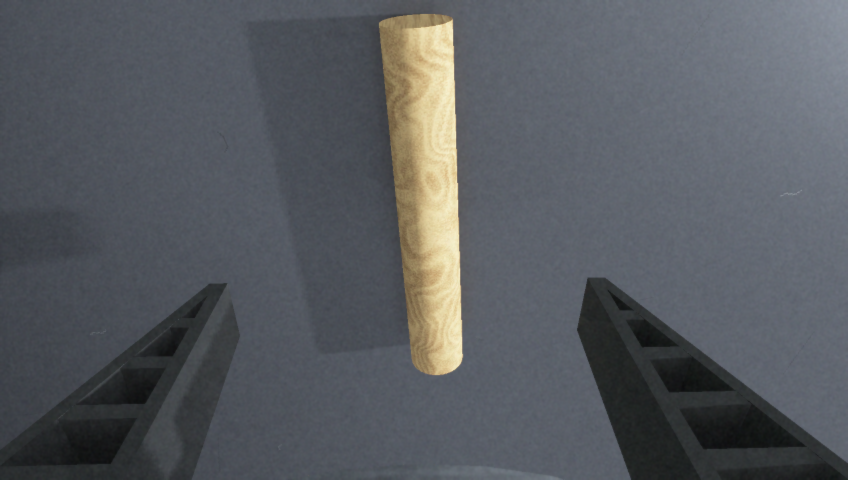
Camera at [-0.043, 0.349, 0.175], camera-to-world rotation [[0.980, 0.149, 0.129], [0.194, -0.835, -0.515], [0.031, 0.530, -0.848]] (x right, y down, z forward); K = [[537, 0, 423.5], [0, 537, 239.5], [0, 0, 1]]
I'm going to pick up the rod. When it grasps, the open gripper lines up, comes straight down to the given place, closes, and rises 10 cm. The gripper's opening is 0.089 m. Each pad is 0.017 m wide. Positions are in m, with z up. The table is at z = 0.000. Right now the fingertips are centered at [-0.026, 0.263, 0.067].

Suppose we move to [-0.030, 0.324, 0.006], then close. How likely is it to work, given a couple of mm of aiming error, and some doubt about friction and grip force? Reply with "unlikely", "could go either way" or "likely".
likely

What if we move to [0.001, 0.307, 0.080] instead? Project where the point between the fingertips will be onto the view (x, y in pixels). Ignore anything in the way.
[585, 194]

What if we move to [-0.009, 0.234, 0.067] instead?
[450, 391]

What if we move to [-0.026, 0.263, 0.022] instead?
[408, 218]

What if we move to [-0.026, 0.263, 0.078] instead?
[410, 334]
